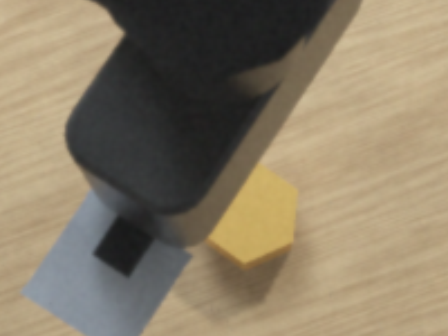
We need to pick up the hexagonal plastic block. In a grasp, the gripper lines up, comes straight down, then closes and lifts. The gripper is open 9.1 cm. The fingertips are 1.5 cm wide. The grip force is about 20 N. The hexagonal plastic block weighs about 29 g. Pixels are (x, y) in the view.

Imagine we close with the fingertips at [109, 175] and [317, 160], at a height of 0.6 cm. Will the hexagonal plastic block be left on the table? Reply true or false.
true
